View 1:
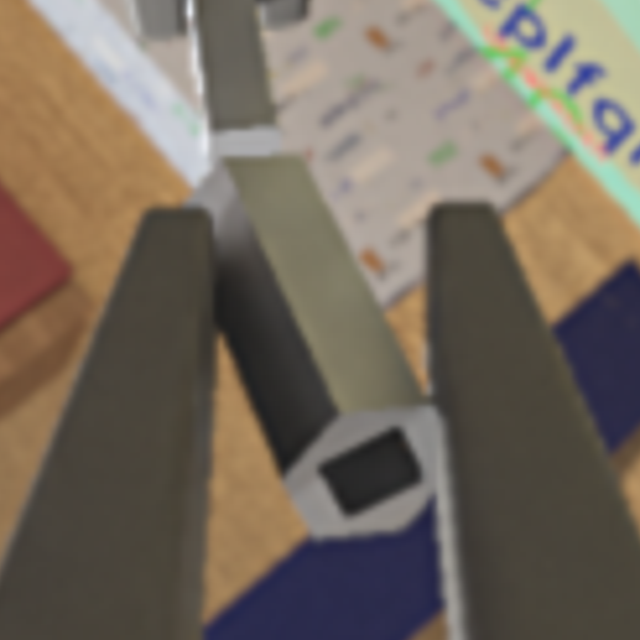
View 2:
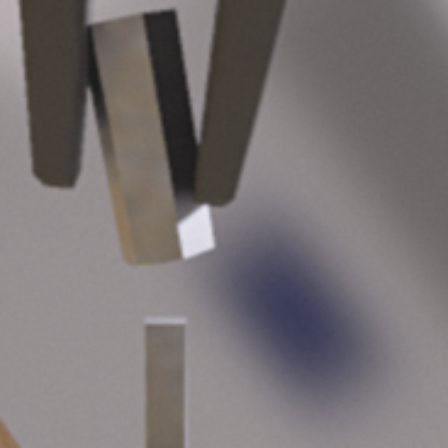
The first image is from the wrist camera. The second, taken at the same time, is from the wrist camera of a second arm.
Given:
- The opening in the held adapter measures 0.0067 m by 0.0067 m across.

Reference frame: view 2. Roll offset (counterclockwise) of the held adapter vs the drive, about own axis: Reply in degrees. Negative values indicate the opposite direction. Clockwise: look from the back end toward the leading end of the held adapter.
18
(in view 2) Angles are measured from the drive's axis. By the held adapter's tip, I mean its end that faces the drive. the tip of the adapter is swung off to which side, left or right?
right
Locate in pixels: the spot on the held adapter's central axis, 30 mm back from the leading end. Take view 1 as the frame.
[363, 453]
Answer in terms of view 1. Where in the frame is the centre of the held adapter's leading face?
[250, 212]
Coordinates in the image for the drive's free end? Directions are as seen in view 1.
[245, 156]
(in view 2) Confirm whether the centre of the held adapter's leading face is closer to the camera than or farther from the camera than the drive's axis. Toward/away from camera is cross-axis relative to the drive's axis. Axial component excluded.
Closer
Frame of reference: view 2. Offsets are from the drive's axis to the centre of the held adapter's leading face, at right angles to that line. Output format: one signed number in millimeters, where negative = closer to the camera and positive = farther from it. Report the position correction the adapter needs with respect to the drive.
2.6
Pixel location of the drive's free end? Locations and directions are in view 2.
[165, 320]
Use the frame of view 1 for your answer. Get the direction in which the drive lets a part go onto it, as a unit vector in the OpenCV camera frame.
[-0.12, -0.67, 0.73]
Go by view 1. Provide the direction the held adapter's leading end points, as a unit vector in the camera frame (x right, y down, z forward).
[-0.29, -0.57, 0.77]
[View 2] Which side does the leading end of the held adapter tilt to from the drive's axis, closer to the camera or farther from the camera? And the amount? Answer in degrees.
Farther, 5°
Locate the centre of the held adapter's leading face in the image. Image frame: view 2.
[168, 255]
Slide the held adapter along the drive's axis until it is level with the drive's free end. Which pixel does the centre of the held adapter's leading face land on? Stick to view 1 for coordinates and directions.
[238, 135]
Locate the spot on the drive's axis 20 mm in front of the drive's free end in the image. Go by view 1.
[269, 320]
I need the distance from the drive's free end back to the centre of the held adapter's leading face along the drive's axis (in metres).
0.0099 m
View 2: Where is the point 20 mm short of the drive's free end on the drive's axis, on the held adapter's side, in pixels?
[165, 183]
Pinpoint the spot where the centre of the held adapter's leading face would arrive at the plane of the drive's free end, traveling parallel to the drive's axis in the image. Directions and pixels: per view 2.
[168, 323]
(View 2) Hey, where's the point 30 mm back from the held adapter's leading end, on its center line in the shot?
[129, 35]
